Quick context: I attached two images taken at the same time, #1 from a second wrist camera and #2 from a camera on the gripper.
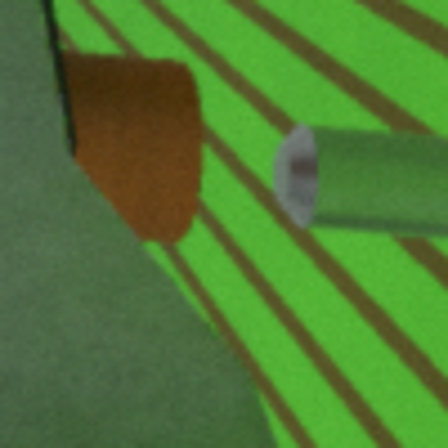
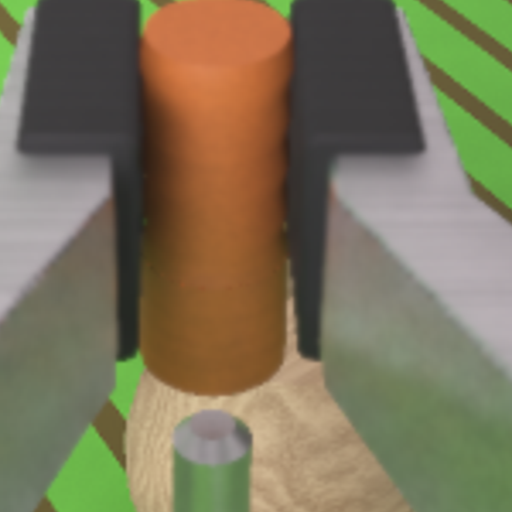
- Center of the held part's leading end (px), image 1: [182, 151]
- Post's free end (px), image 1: [281, 173]
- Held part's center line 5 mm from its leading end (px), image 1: [112, 145]
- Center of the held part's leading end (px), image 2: [212, 351]
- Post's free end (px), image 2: [212, 424]
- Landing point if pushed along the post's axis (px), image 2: [212, 413]
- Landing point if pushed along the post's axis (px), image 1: [277, 159]

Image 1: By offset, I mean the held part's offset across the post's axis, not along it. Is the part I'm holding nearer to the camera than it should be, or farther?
It's farther than it should be.

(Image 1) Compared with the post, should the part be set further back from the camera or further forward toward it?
Further forward

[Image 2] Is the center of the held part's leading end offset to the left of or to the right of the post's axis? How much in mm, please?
0 mm
